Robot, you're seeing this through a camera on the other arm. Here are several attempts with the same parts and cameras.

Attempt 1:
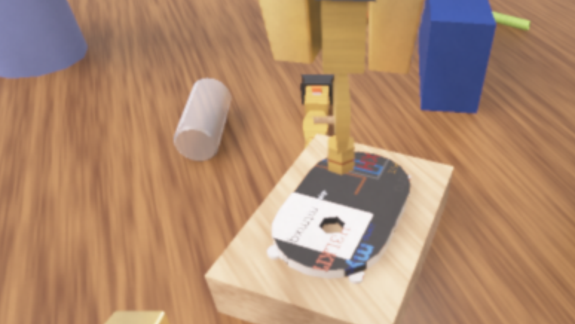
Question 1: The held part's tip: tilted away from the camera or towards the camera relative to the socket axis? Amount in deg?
away, 1°
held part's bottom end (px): (340, 165)
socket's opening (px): (332, 224)
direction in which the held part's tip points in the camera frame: [-0.08, 0.67, 0.74]
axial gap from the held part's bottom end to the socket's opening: 26.5 mm

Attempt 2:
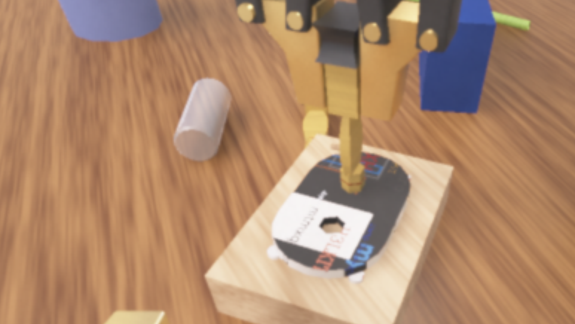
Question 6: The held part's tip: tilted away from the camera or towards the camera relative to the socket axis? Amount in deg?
towards, 1°
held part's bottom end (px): (353, 186)
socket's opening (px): (332, 224)
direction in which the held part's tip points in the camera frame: [-0.01, 0.69, 0.72]
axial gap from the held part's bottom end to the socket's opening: 1.1 mm

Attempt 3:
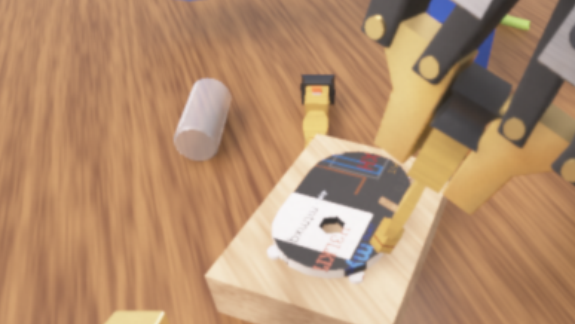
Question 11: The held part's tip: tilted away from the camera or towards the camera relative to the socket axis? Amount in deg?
away, 4°
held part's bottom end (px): (382, 244)
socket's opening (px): (332, 224)
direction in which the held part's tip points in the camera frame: [-0.39, 0.60, 0.70]
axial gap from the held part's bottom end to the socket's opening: 3.9 mm

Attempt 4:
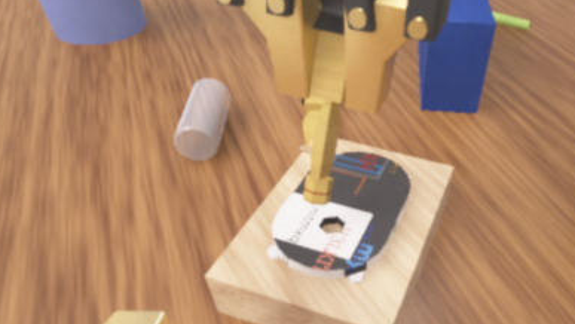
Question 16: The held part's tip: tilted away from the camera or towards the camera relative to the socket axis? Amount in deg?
towards, 25°
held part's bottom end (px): (316, 202)
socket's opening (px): (332, 224)
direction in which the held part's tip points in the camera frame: [-0.20, 0.92, 0.34]
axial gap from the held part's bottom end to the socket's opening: 10.5 mm

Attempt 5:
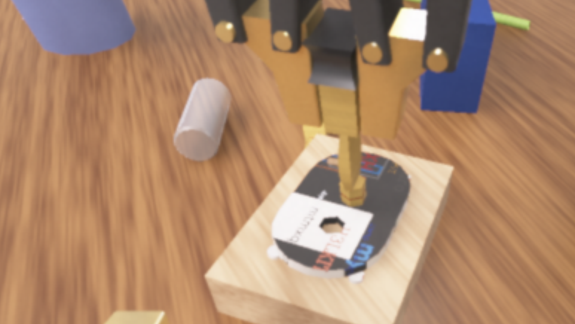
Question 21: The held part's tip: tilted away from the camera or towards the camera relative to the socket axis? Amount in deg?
away, 5°
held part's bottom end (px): (354, 198)
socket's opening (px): (332, 224)
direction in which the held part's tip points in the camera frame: [0.01, 0.61, 0.79]
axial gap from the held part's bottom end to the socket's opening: 5.1 mm

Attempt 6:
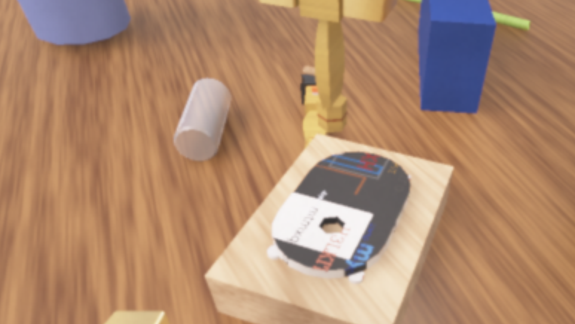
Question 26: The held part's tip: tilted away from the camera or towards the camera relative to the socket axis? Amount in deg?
0°
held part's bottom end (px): (332, 125)
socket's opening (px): (332, 224)
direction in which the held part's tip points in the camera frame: [-0.04, 0.69, 0.73]
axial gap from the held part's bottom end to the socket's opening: 35.3 mm

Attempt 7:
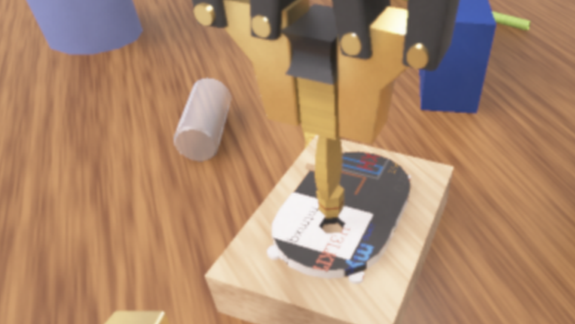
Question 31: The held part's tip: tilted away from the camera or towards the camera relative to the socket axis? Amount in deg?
0°
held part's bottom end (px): (331, 209)
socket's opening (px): (332, 224)
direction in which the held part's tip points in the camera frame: [-0.05, 0.68, 0.73]
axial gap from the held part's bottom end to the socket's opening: 7.1 mm

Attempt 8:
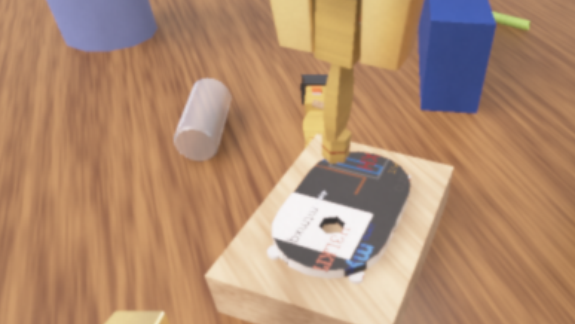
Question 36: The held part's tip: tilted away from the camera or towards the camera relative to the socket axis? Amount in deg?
away, 2°
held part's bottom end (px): (335, 155)
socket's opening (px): (332, 224)
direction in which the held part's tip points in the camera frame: [-0.13, 0.66, 0.74]
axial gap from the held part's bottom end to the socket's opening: 26.4 mm
